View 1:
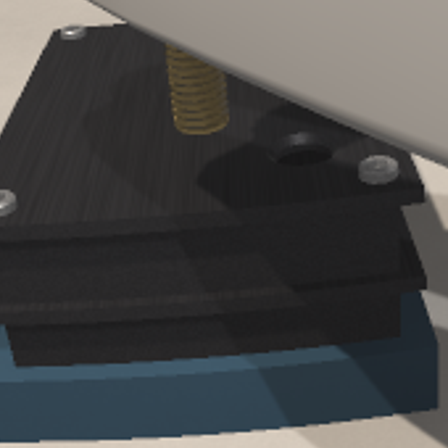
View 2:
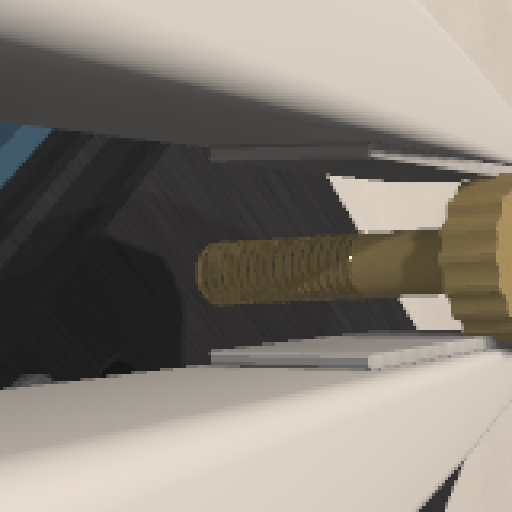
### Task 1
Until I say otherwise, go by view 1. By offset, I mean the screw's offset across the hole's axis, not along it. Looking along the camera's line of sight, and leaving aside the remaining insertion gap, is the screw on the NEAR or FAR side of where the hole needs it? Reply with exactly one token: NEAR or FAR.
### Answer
NEAR

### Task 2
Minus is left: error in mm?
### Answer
-14.3 mm
